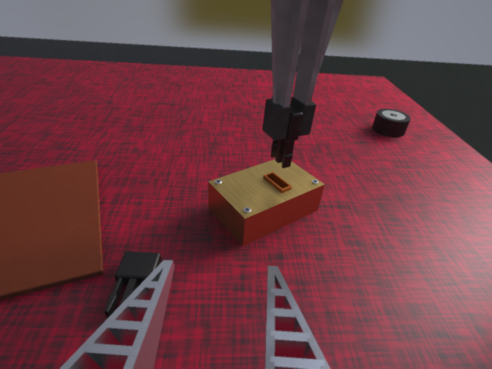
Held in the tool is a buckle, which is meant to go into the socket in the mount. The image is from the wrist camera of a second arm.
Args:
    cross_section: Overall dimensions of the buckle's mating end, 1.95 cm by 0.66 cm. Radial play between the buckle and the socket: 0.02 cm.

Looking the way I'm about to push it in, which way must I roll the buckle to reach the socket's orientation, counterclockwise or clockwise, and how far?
Counterclockwise, 9°.
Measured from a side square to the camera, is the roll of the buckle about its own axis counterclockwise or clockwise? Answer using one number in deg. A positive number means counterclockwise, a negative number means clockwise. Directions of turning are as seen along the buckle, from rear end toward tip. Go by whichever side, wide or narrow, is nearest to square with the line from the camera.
+36
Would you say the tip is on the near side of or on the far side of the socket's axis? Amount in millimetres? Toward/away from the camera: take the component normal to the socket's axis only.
0 mm
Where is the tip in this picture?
(280, 161)
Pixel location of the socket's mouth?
(277, 180)
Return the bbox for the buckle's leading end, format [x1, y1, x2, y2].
[270, 154, 290, 168]
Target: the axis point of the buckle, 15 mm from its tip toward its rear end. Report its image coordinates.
(282, 143)
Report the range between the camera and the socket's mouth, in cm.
24.3 cm
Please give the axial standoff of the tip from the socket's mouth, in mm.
17 mm
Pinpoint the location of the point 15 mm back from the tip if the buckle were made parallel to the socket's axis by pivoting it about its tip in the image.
(282, 143)
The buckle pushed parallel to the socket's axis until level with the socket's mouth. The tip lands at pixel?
(277, 180)
